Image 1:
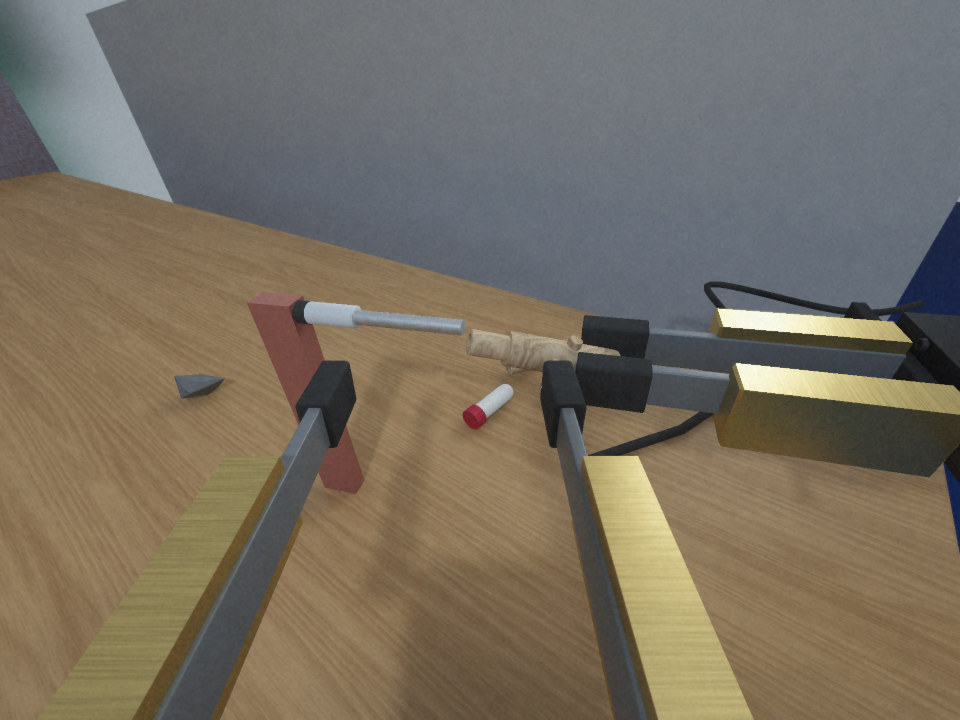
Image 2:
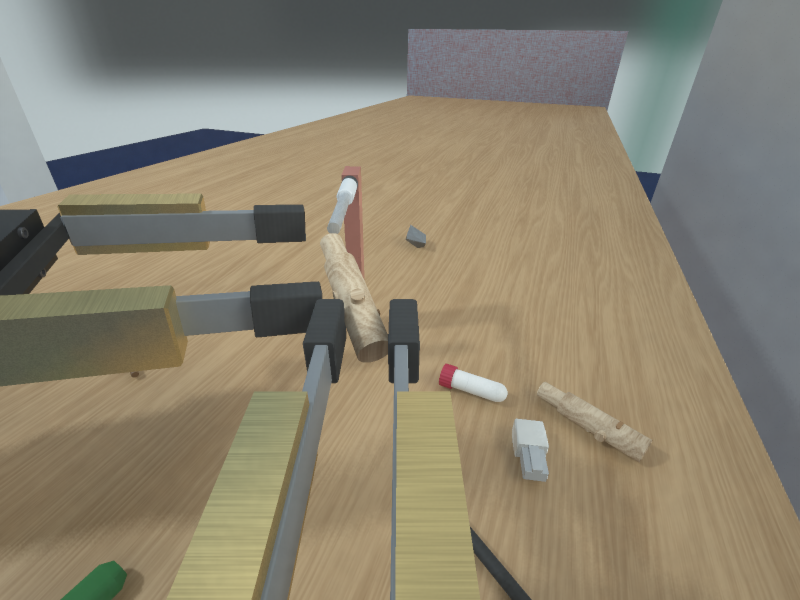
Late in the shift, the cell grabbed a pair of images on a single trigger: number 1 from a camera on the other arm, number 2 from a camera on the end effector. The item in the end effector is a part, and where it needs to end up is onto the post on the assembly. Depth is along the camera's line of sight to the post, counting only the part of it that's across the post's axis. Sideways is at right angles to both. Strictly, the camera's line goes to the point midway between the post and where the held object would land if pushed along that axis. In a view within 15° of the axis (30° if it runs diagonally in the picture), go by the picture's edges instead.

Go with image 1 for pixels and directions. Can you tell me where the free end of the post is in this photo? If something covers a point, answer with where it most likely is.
[462, 327]
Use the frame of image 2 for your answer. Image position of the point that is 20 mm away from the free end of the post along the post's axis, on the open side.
[327, 246]
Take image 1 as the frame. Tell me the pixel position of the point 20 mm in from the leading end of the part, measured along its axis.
[517, 350]
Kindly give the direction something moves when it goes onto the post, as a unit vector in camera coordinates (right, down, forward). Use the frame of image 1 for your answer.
[-0.96, -0.11, 0.25]
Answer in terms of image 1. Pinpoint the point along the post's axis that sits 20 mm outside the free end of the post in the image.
[514, 332]
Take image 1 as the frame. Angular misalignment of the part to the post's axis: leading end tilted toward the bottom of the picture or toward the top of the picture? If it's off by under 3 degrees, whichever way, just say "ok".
up
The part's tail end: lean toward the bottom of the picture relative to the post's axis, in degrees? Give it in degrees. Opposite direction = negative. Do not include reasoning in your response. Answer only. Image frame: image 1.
+4
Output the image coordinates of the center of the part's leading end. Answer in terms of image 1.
[469, 341]
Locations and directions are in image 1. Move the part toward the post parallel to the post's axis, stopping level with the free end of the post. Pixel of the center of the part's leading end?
[462, 341]
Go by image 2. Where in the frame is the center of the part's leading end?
[330, 241]
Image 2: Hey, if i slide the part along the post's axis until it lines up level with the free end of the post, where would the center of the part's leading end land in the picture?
[331, 239]
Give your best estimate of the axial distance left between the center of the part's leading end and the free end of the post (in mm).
2.5
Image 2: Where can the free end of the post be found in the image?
[333, 228]
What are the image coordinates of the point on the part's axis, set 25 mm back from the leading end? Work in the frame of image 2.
[346, 279]
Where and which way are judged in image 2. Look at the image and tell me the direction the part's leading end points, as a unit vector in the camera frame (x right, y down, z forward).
[-0.36, -0.74, 0.56]
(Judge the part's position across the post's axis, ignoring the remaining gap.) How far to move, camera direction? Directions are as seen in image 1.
1.7 mm toward the camera.
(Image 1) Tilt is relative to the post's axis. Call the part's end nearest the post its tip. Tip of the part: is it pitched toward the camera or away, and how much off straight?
Toward, 29°
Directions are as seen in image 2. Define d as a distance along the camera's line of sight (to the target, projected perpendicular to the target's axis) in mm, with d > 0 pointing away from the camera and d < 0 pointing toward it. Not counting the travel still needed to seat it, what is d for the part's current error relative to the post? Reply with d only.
5.4
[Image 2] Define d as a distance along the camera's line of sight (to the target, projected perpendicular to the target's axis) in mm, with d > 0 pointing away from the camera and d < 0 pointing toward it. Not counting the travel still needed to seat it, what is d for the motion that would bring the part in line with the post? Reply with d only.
-5.4
